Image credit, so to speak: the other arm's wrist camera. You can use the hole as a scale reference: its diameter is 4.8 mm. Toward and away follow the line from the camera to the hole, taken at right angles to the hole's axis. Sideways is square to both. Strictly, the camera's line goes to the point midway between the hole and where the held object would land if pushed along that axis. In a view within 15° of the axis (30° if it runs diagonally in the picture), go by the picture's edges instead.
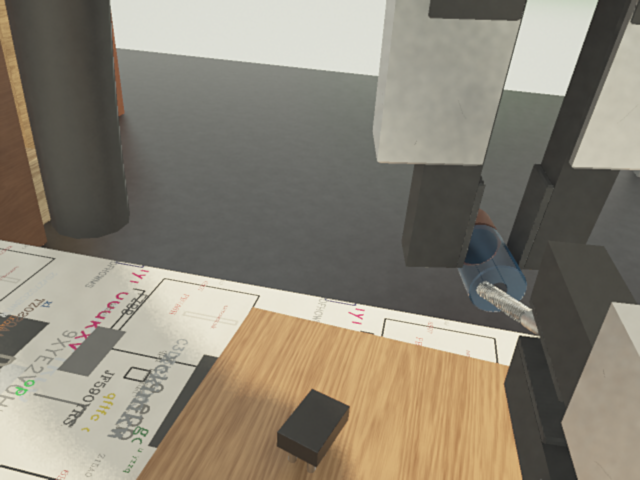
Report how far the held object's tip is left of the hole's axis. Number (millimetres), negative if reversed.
3.1
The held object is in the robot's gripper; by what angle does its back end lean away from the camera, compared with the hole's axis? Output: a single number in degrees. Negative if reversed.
-1
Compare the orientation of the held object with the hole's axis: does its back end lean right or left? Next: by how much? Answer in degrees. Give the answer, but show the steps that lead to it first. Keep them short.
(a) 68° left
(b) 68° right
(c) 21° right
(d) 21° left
Tip at [483, 288]
10 mm back along its center line: [508, 305]
If it were straight, that would be at [494, 313]
The difference has a component of 16.0 px right
At about 4.42 px/mm, that's 16.0 / 4.42 = 3.6 mm
Its back end leans asin(3.6 / 10) = 21° that way, so its tip points left
Answer: c
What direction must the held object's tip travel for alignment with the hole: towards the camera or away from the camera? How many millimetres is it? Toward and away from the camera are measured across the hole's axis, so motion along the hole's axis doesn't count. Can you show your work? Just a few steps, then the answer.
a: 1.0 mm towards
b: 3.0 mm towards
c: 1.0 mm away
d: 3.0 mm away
Tip at [483, 288], hole at [498, 290]
Gap along the axis ≈ 0.8 mm
Pushed straight in, it lands at [482, 286]
Its miss has a component of 9.5 px towards the camera
Scale that way ≈ 3.12 px/mm
Offset = 9.5 / 3.12 = 3.0 mm
Answer: d
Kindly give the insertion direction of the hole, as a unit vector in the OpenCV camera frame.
[0.00, -0.51, 0.86]
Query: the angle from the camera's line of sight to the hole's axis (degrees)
40°
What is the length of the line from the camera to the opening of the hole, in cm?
14.0 cm
